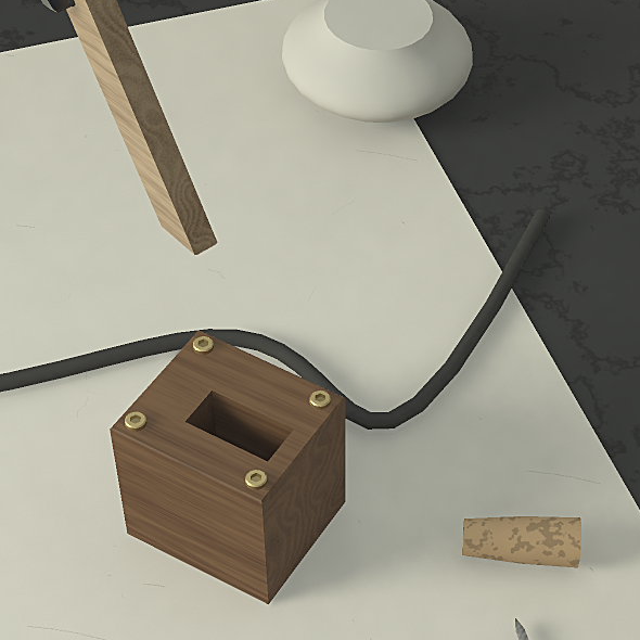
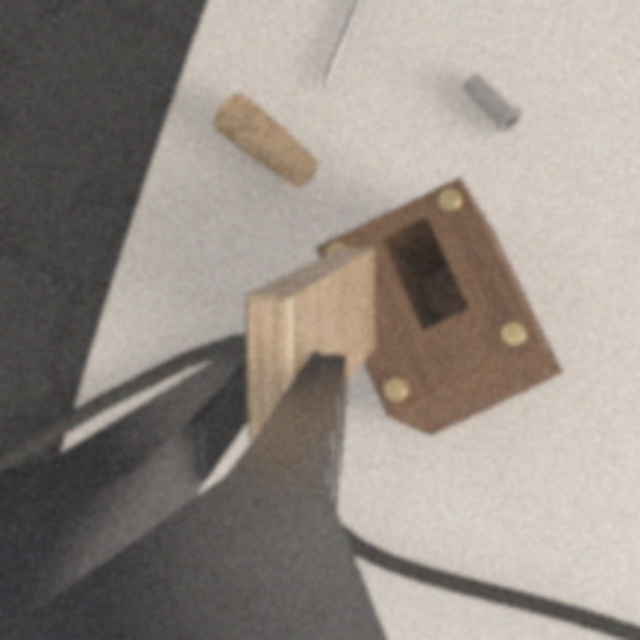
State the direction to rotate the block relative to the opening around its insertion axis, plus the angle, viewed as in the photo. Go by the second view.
counterclockwise, 27°
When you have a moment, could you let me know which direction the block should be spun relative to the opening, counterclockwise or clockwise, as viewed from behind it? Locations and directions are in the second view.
Counterclockwise
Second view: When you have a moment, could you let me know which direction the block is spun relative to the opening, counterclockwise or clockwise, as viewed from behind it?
Clockwise
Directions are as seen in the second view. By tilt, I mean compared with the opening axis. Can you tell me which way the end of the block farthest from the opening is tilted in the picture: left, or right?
Right
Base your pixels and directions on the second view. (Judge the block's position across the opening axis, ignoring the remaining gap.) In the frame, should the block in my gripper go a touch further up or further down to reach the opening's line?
up
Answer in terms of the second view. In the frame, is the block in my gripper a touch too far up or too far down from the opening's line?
down
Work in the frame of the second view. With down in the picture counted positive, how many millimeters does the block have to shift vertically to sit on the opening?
-20 mm
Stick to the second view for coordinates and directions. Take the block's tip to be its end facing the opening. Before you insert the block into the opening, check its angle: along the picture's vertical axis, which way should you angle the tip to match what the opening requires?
Down
